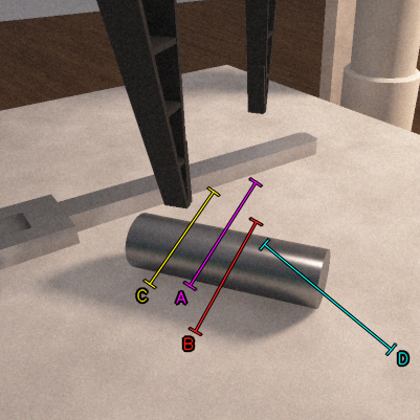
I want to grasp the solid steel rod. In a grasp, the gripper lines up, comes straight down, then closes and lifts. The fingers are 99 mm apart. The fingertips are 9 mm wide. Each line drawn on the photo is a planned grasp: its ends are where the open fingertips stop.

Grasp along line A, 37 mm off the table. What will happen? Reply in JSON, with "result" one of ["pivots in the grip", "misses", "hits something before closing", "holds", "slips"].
{"result": "misses"}
